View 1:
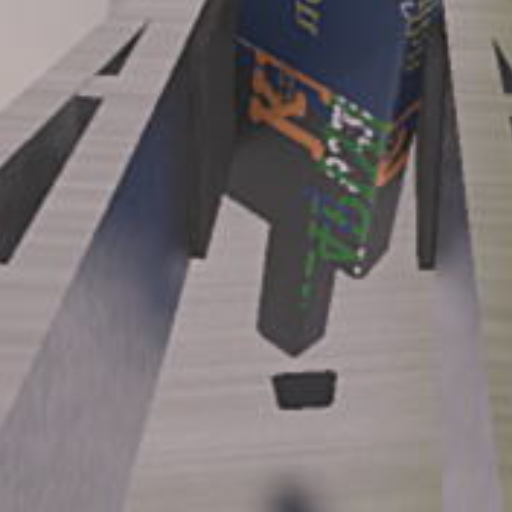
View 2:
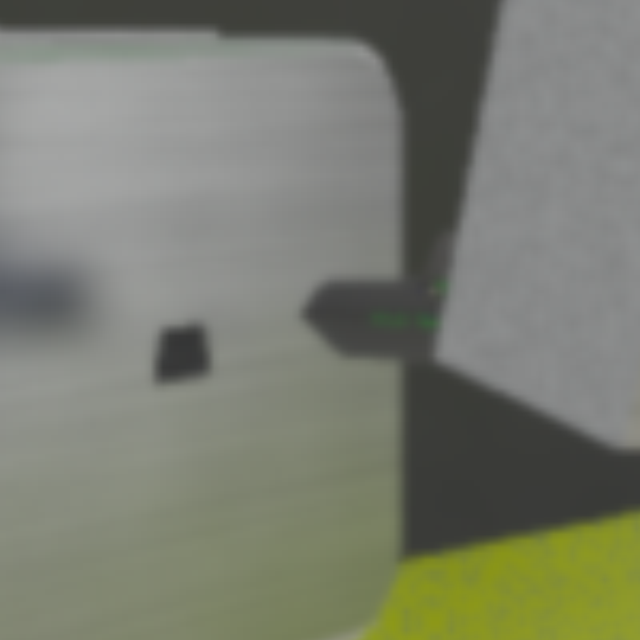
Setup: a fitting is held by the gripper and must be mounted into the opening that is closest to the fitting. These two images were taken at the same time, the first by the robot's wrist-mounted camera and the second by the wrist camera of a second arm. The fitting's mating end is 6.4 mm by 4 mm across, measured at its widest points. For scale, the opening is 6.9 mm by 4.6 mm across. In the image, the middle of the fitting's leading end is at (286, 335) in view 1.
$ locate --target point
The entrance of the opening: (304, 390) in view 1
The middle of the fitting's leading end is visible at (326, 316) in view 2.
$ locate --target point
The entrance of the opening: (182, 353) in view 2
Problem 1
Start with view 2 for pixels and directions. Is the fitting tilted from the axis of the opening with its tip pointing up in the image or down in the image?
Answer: down
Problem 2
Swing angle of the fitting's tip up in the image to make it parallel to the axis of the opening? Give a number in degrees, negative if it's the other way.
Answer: 3
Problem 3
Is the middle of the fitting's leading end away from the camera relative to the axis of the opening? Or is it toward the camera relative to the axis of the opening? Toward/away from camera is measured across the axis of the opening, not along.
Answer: away
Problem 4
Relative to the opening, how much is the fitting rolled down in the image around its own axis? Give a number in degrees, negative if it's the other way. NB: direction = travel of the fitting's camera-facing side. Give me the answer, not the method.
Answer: -39
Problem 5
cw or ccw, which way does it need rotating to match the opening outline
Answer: ccw
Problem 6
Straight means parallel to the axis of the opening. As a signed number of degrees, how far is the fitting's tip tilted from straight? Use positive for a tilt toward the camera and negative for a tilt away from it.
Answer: -6°
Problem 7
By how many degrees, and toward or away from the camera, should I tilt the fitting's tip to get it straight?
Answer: 6 degrees, toward the camera.
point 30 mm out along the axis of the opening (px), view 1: (303, 180)
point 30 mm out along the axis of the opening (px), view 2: (483, 383)
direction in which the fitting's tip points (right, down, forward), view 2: [-0.74, 0.12, 0.66]
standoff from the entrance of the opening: 13.3 mm
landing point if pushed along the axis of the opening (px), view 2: (198, 305)
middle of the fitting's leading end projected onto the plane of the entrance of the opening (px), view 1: (288, 422)
